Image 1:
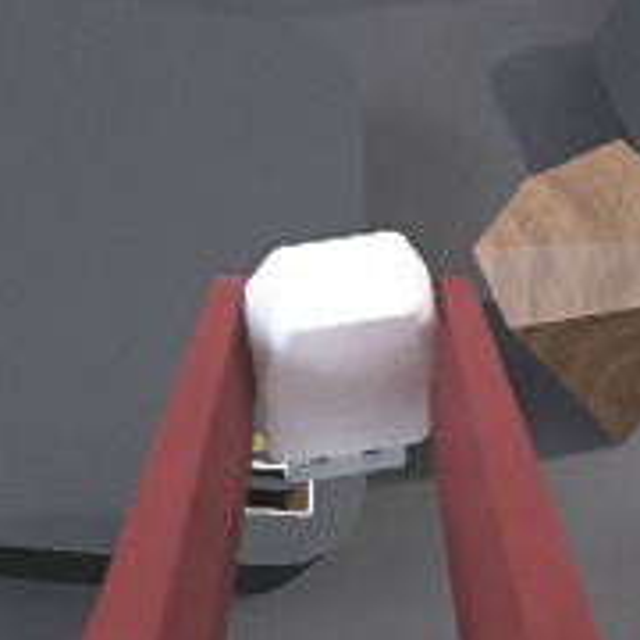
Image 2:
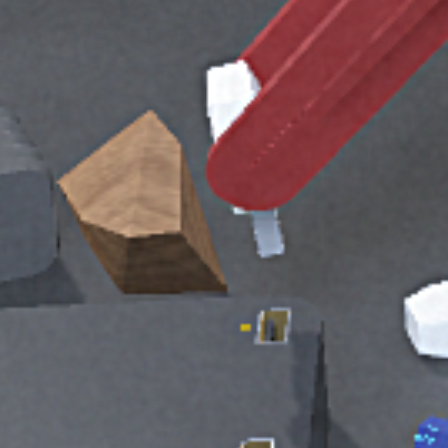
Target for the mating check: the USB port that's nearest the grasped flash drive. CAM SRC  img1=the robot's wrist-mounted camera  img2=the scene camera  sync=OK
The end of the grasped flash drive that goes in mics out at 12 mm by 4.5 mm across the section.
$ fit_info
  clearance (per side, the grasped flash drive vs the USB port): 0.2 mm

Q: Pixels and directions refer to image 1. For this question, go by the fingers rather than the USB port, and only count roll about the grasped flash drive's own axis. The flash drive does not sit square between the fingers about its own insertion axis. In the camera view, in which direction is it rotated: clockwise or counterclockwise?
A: Counterclockwise
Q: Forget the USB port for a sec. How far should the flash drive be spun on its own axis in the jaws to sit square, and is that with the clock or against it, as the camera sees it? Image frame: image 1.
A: 10 degrees with the clock
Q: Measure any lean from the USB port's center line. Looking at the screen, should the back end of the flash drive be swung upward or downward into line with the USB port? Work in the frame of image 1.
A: downward
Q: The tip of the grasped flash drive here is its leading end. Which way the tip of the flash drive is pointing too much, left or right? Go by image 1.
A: It points too much to the right.
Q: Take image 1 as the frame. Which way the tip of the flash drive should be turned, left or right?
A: It should be turned to the left.
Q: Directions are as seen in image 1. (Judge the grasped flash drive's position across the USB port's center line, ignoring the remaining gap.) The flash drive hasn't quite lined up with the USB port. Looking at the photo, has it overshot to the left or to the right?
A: It has overshot to the right.
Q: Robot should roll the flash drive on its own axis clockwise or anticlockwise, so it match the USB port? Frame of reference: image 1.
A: clockwise
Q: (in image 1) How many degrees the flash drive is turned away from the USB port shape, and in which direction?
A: 9° counterclockwise
